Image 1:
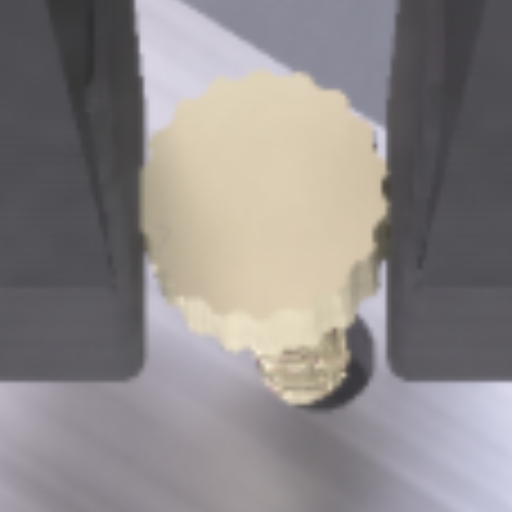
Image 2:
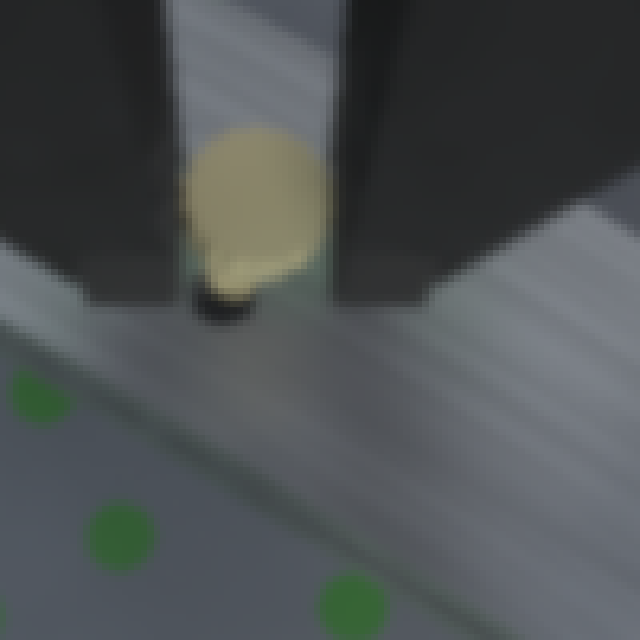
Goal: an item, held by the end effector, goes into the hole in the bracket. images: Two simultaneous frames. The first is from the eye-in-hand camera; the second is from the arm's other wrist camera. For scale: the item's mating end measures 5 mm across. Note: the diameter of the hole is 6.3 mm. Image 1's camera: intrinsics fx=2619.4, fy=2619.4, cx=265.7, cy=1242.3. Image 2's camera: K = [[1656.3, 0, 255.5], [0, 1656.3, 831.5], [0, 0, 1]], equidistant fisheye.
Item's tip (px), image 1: (303, 360)
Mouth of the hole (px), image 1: (320, 355)
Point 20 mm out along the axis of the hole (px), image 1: (328, 214)
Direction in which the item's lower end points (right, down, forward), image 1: [0.11, 0.04, 0.99]
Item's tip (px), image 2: (233, 272)
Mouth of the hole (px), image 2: (223, 293)
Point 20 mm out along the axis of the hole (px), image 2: (218, 215)
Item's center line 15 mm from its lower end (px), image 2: (250, 219)
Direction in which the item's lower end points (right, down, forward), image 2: [-0.11, -0.04, 0.99]
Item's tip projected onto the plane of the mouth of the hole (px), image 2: (233, 281)
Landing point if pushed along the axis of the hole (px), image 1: (302, 376)
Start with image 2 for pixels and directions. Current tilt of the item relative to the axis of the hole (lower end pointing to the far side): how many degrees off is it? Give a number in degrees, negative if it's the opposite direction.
2
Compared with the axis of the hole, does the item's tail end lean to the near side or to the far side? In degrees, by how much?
2 degrees to the near side
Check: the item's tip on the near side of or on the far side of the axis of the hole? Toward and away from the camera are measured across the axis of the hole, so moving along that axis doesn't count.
Far side
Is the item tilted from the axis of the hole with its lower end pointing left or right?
Left
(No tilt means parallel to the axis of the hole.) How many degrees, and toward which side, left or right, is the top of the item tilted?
6 degrees, right
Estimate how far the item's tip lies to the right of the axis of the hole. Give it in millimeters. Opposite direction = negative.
1.0
